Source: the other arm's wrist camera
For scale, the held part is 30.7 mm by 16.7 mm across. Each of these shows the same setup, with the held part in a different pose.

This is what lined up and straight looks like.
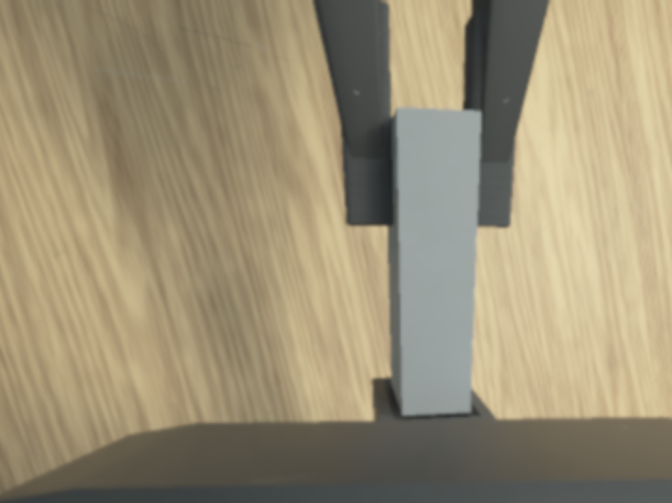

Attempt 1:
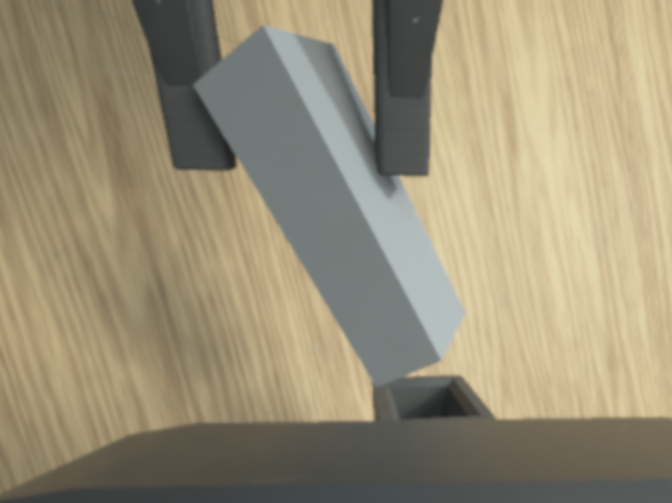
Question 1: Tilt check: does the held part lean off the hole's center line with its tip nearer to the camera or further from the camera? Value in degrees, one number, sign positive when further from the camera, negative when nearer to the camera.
3
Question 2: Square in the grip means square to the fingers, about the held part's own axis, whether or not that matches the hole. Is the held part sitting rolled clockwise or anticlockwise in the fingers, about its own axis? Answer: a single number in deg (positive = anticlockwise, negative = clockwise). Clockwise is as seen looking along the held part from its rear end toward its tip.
-25
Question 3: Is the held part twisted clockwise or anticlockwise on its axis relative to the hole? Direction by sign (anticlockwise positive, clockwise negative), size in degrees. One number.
-24
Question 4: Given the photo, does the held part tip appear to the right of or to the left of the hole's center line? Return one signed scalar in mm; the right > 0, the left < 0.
-1

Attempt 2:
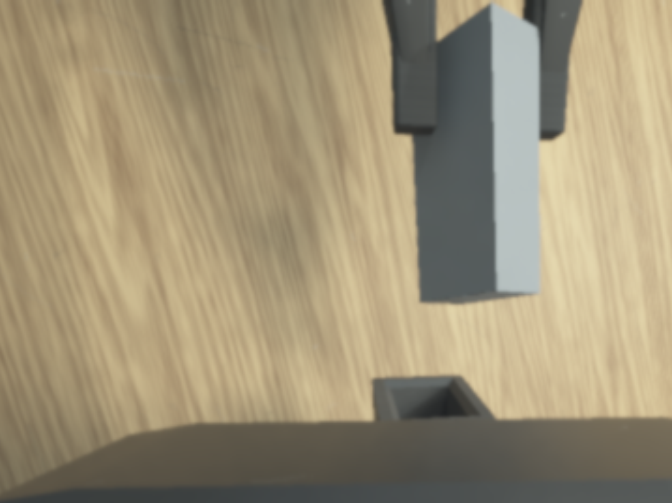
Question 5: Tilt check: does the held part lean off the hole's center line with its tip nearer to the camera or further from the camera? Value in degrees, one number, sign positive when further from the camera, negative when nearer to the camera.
-12
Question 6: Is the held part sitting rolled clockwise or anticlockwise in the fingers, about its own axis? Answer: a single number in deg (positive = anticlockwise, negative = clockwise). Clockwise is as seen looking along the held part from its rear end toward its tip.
31
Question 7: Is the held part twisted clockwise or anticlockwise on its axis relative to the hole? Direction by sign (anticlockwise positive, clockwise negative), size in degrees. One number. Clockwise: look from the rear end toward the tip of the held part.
31
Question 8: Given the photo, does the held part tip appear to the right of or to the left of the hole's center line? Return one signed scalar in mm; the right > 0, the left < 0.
13
